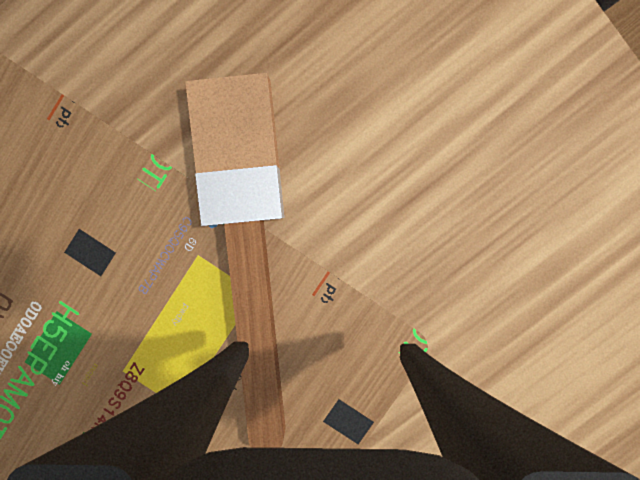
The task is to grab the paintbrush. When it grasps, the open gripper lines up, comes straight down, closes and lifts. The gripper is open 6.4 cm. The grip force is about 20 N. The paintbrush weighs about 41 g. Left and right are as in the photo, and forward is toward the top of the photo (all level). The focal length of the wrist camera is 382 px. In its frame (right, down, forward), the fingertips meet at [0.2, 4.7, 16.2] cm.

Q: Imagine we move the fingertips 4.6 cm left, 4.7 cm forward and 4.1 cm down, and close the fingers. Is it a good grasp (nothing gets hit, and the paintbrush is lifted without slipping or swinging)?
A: Yes
